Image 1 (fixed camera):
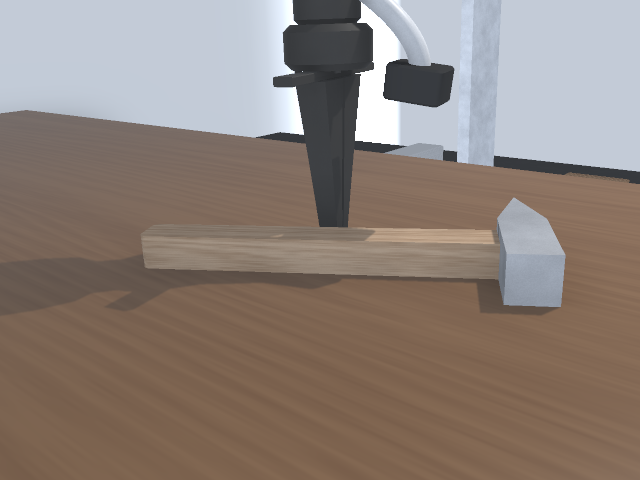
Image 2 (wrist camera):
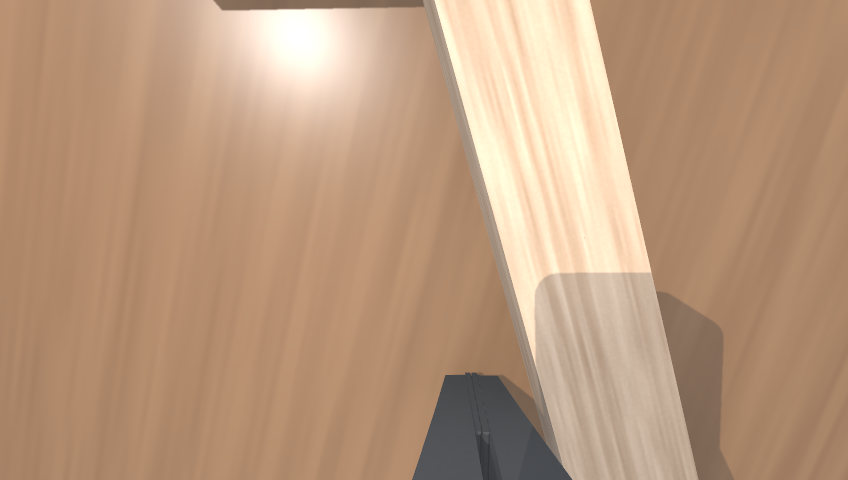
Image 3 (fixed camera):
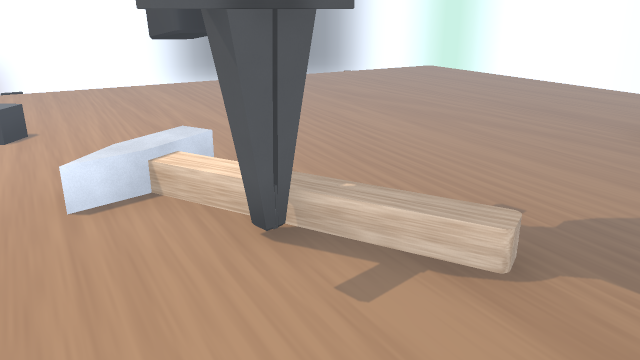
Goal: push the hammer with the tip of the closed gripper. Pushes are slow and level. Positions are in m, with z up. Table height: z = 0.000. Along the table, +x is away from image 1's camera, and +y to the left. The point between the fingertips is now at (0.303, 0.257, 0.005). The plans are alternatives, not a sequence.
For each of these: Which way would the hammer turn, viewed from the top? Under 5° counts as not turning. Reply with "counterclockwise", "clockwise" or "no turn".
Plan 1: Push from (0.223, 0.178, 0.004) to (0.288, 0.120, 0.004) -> clockwise
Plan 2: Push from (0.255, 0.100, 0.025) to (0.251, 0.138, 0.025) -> no turn
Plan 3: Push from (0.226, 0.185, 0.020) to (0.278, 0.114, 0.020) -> clockwise
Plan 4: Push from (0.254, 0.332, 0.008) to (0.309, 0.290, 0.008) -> clockwise
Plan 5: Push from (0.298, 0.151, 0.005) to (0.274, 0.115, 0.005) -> clockwise
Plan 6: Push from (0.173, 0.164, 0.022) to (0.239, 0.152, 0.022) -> no turn
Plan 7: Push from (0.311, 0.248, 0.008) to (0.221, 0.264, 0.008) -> counterclockwise
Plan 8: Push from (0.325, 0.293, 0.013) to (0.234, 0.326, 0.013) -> counterclockwise
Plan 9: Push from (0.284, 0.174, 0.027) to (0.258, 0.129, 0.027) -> clockwise
